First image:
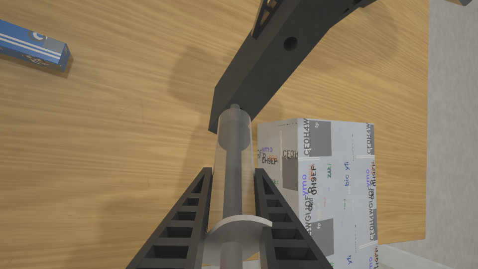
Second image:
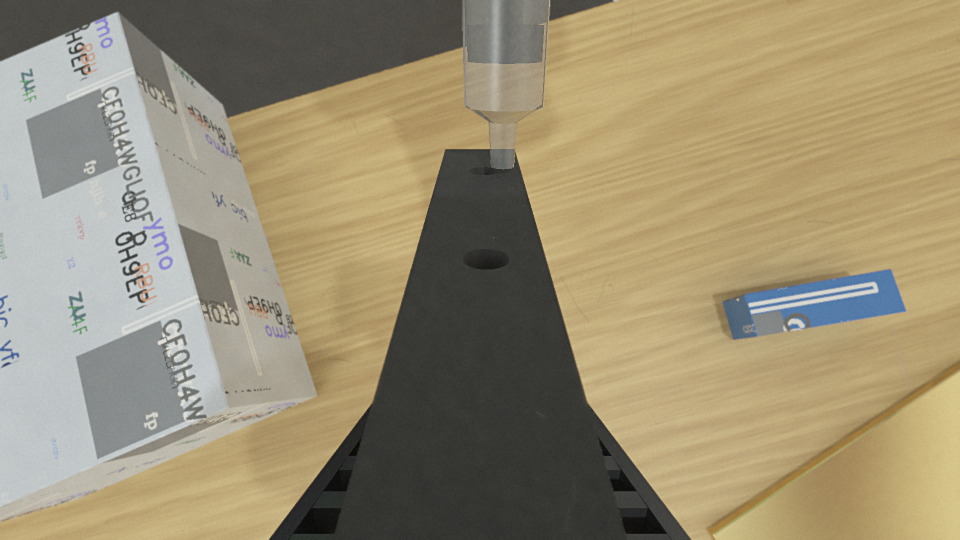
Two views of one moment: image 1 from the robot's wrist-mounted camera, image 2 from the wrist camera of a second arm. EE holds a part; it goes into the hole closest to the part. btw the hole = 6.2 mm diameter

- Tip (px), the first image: (235, 107)
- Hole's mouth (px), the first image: (238, 112)
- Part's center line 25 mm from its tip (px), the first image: (234, 139)
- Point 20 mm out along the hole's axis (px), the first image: (238, 137)
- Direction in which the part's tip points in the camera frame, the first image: [0.00, -0.65, 0.76]
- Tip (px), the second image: (502, 166)
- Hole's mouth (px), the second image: (483, 170)
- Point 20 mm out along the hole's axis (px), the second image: (484, 68)
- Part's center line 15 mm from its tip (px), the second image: (504, 88)
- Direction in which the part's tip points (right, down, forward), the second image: [0.00, 0.89, 0.46]
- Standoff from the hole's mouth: 0.17 cm
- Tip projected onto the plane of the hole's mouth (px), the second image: (502, 174)
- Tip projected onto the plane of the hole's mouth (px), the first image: (235, 105)

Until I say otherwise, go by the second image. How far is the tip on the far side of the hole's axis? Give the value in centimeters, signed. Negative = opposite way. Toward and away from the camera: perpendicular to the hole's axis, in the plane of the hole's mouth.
-0.26

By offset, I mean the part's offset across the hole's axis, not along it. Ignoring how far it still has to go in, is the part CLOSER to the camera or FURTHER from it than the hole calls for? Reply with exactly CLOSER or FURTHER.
CLOSER

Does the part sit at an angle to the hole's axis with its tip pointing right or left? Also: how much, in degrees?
0°

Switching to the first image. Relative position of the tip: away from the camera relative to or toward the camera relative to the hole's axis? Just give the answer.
Toward

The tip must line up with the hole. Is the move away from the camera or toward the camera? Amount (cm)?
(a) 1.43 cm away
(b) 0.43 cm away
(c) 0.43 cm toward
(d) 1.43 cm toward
b

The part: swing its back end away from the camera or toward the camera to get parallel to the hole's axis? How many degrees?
0°
